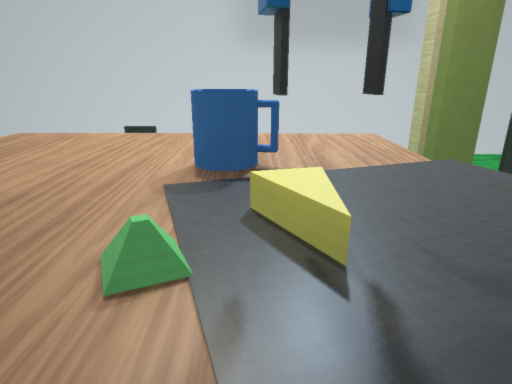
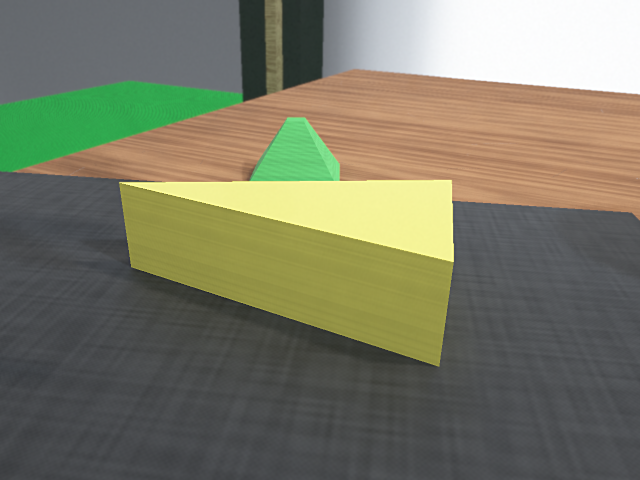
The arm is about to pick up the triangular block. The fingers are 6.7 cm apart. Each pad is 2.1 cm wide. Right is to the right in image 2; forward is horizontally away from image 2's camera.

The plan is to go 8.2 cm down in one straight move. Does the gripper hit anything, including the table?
Yes
